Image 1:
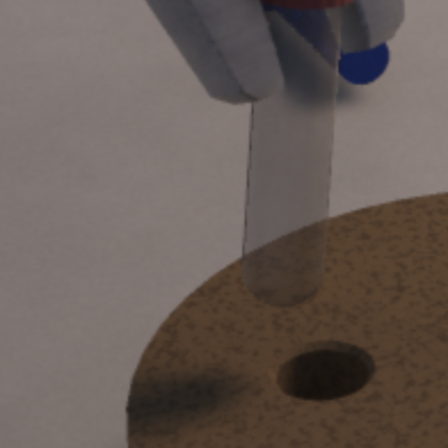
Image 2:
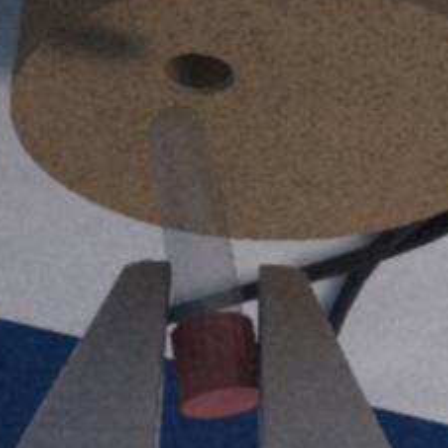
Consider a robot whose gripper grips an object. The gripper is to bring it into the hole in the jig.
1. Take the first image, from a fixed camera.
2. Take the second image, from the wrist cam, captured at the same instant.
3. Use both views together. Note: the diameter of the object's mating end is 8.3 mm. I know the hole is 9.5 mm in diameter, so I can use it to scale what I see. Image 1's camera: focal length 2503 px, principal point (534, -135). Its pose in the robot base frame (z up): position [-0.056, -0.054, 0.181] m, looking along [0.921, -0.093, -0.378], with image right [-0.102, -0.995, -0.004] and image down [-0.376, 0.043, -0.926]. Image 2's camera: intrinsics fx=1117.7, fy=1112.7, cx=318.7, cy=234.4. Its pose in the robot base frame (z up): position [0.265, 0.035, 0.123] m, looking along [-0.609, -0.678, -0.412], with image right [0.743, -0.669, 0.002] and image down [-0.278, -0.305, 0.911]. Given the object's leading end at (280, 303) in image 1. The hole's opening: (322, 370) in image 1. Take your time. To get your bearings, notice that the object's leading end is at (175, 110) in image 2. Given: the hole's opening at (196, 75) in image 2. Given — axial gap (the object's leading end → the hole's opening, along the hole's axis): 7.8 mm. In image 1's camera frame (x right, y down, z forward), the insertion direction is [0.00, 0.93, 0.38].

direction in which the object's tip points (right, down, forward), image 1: [-0.08, 0.97, 0.21]
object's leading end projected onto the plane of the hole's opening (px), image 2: (178, 62)
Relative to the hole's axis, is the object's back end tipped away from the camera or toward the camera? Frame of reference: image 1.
away
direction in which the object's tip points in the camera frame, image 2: [-0.19, -0.88, 0.43]
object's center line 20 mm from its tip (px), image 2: (197, 240)
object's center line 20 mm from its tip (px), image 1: (292, 114)
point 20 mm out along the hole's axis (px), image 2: (190, 201)
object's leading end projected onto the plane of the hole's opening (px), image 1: (283, 369)
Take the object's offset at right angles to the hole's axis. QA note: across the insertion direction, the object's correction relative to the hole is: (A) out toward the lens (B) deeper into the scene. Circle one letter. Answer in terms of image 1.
A
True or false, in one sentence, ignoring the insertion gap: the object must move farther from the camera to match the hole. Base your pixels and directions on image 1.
False, it must not move farther from the camera.
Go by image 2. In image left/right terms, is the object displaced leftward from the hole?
Yes
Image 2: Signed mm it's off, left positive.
3 mm
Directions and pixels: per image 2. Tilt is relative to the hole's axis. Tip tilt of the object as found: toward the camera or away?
As found, the tip is tilted 3° away from the camera.
